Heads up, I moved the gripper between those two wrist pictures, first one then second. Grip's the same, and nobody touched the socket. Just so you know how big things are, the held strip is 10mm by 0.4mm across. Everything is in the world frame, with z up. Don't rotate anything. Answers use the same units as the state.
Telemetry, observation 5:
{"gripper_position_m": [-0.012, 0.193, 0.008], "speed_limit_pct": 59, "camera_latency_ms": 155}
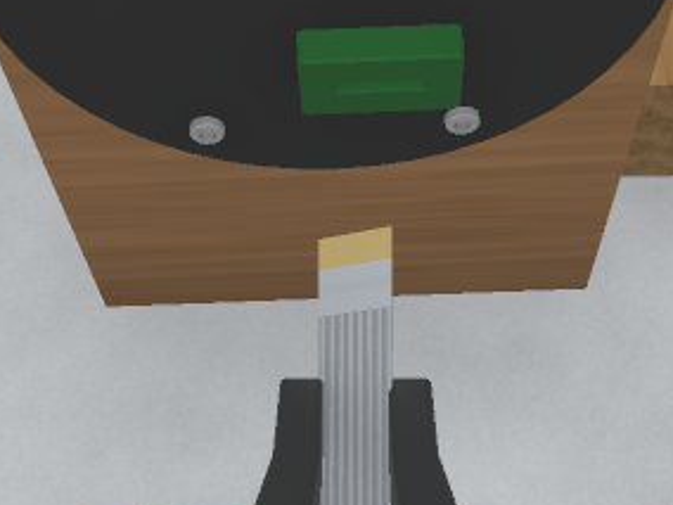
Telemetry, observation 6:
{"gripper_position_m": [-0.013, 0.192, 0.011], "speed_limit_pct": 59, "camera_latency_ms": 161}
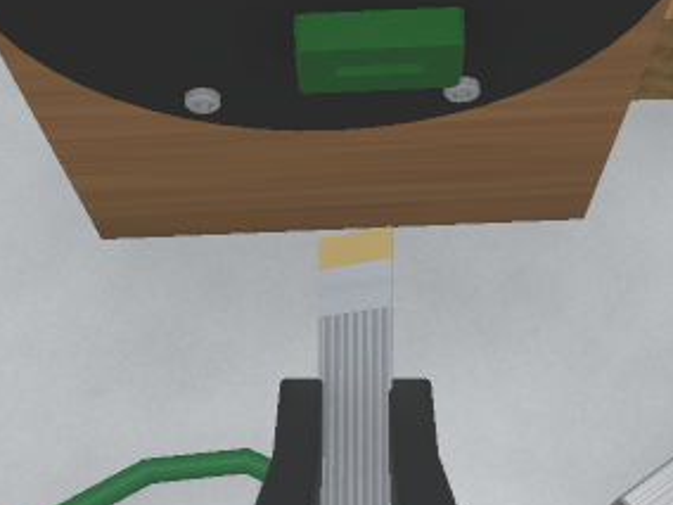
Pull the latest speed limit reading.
59%

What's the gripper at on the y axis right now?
0.192
